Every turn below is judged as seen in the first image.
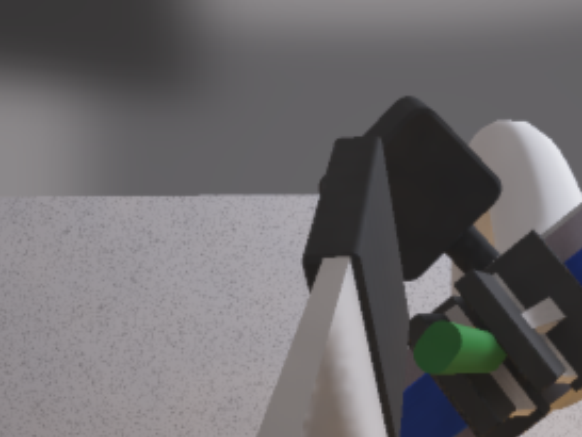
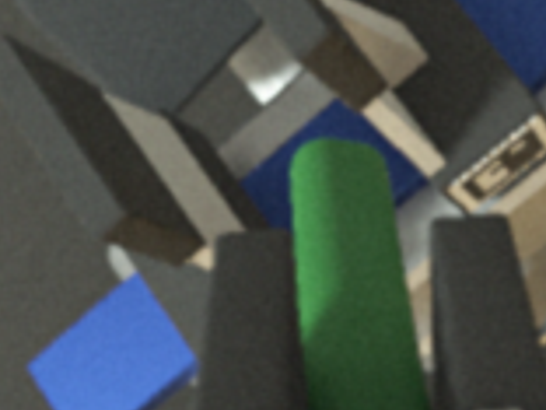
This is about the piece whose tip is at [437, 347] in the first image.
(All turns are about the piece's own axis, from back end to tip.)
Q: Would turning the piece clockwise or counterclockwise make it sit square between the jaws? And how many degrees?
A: Clockwise, 15°
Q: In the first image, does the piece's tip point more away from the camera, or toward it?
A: Toward
